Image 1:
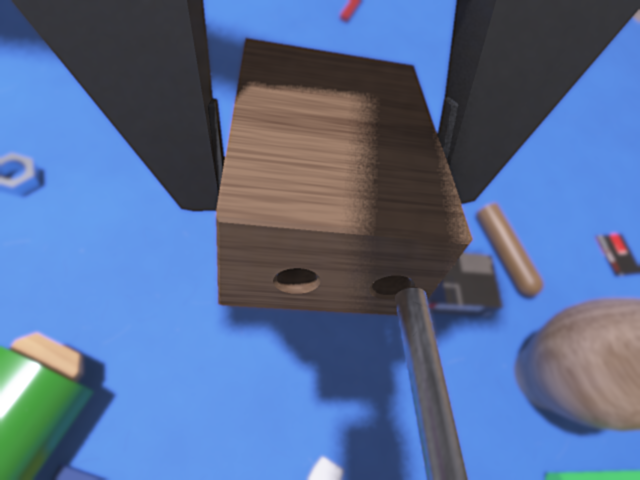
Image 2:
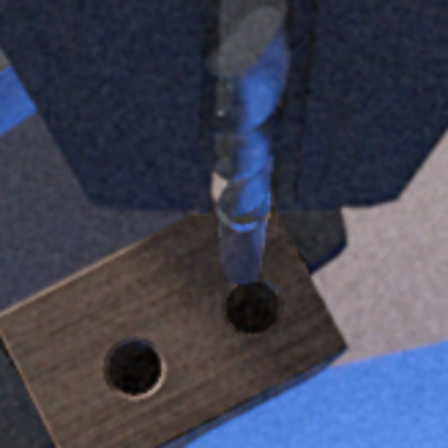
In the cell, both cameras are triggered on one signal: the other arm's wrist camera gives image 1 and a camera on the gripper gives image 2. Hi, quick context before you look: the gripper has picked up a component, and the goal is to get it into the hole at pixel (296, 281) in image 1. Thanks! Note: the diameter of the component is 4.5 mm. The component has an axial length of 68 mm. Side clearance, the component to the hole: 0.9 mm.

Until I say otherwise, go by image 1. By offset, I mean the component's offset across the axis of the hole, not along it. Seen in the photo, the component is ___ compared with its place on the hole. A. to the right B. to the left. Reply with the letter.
A
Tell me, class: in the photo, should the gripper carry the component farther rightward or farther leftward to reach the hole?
It should carry it farther leftward.
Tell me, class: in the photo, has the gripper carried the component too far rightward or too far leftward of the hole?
It has carried it too far rightward.
